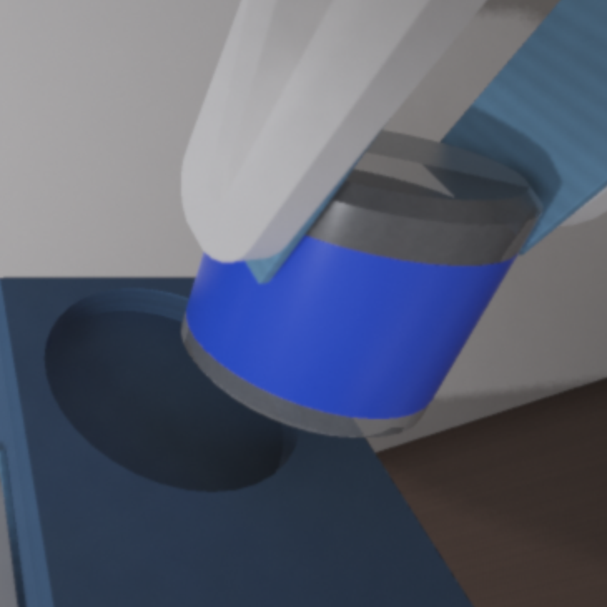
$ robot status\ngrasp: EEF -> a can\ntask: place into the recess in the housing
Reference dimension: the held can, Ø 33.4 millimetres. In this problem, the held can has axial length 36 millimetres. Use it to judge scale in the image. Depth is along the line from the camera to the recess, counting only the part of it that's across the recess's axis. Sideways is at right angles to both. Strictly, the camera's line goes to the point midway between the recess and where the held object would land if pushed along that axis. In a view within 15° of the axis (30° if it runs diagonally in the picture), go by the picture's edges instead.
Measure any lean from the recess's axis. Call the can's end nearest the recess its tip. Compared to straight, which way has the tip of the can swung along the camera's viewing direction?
Toward the camera
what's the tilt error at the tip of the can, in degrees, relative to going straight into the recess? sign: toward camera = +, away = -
+11°
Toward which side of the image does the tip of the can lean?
Right
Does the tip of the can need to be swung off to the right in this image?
No.
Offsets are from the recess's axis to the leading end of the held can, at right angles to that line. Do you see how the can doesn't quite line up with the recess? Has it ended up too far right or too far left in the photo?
It's ended up too far right.
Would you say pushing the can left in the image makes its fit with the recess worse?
No
